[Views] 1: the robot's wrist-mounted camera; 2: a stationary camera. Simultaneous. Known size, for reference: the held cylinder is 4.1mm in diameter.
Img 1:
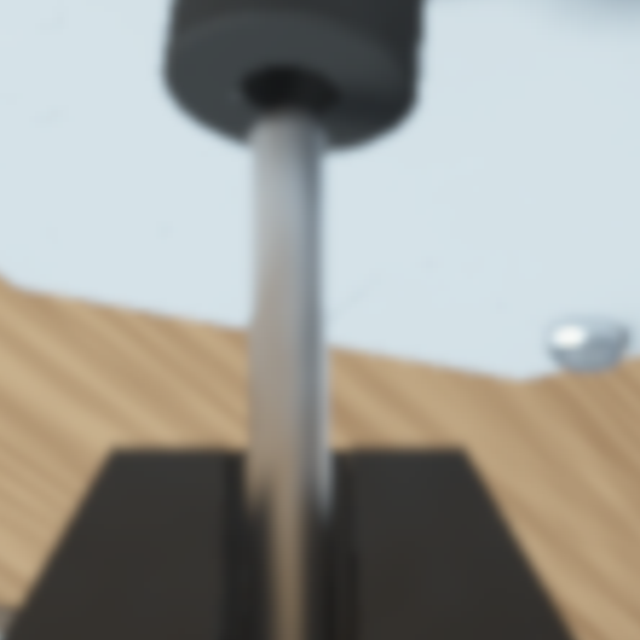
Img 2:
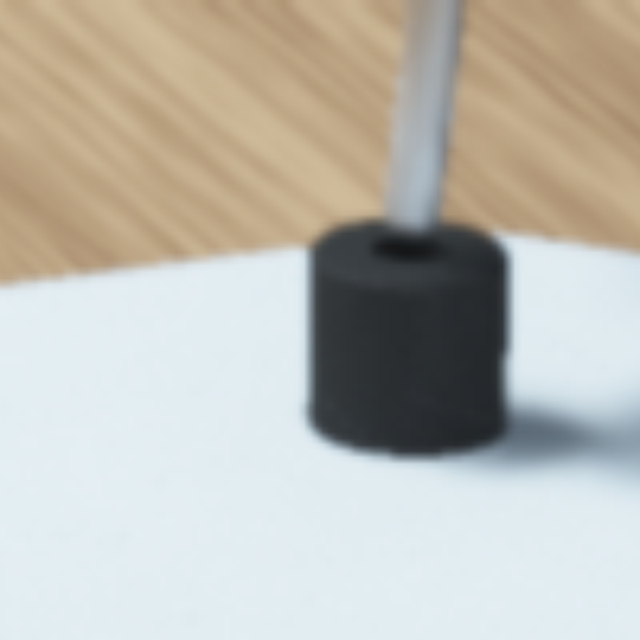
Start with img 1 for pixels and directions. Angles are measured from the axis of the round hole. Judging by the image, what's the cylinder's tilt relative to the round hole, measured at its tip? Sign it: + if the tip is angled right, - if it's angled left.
-5°

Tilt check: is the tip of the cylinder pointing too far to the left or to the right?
left
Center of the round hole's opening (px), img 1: [289, 91]
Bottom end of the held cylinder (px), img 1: [288, 114]
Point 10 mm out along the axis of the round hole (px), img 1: [272, 250]
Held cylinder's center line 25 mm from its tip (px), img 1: [288, 533]
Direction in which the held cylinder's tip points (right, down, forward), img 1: [0.00, -0.89, 0.45]
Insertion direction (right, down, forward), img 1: [0.09, -0.89, 0.44]
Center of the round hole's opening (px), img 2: [410, 249]
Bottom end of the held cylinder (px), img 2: [409, 238]
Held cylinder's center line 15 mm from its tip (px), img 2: [432, 36]
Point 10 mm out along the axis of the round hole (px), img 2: [412, 114]
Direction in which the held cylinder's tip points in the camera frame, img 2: [-0.15, 0.86, 0.49]
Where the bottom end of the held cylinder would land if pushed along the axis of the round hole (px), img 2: [409, 252]
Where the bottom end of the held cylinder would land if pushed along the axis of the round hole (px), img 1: [289, 98]

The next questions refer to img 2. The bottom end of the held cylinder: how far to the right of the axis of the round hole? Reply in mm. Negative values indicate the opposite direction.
-0.1
